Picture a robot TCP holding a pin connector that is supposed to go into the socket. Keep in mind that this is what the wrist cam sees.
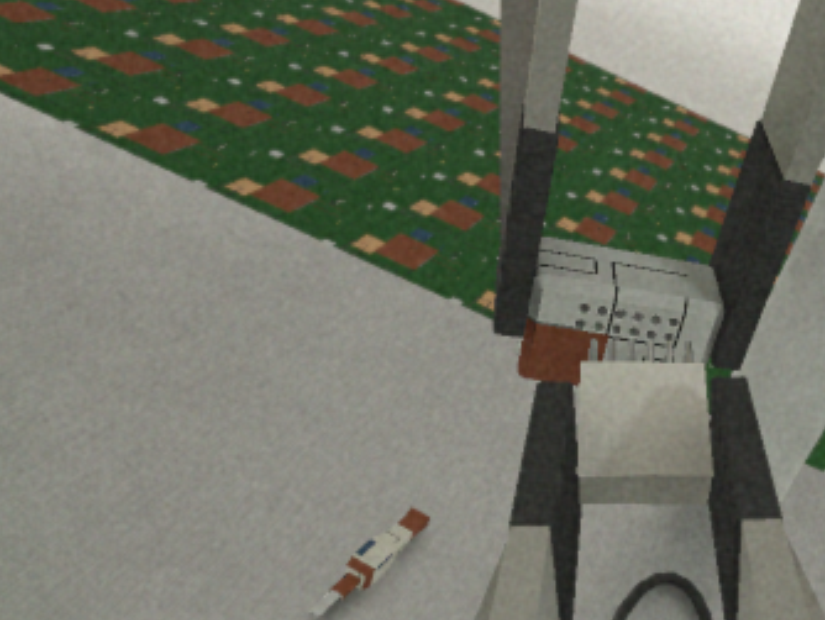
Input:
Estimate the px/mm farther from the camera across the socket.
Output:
4.4

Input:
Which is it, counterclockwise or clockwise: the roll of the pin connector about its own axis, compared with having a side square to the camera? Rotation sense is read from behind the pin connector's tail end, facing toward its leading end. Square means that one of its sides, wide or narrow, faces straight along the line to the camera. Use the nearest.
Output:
Clockwise

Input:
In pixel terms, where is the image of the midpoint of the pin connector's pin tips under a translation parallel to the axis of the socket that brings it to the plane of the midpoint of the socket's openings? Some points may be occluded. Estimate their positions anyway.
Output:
[637, 325]

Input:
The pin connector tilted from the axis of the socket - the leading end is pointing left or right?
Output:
Right

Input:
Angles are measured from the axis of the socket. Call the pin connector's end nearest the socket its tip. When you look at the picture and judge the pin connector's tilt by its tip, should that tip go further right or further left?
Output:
The tip should go further left.

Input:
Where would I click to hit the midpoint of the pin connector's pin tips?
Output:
[640, 349]

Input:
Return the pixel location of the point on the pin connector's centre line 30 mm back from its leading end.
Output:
[644, 476]

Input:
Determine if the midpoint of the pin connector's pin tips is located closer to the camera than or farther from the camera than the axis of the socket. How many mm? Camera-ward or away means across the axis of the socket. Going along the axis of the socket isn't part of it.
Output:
Farther, 0.7 mm

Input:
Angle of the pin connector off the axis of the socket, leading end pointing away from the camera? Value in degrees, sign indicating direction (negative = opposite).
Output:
-8

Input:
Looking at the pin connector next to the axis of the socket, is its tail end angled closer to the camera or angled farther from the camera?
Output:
Farther

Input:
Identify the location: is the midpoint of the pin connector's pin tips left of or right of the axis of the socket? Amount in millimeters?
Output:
Right, 1.9 mm

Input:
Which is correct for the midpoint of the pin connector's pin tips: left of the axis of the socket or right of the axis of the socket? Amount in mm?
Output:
Right, 1.9 mm

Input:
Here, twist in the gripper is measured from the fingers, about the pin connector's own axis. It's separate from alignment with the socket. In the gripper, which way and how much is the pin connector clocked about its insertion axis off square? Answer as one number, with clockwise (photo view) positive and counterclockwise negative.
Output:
4°

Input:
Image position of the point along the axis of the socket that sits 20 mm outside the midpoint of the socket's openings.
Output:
[634, 387]

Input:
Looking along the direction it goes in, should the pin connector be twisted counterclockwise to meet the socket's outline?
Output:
No.

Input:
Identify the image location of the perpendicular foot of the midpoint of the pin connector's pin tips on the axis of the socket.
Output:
[629, 347]

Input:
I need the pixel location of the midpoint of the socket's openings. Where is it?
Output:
[627, 323]
